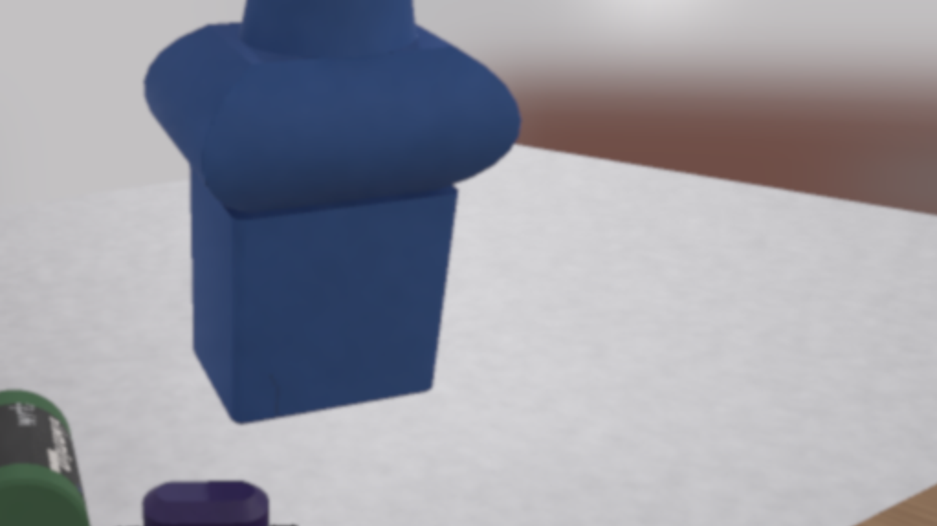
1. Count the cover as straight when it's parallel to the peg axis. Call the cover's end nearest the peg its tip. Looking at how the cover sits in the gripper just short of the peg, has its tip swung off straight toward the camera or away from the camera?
Its tip has swung 2° toward the camera.

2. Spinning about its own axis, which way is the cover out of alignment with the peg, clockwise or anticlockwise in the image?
It's out anticlockwise.

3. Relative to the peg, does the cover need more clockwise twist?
Yes.

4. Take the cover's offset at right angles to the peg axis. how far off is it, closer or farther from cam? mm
farther, 14 mm

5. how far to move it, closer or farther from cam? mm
closer, 14 mm

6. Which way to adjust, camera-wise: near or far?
Near.

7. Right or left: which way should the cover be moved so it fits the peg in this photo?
left

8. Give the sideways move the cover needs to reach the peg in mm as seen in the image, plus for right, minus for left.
-7 mm
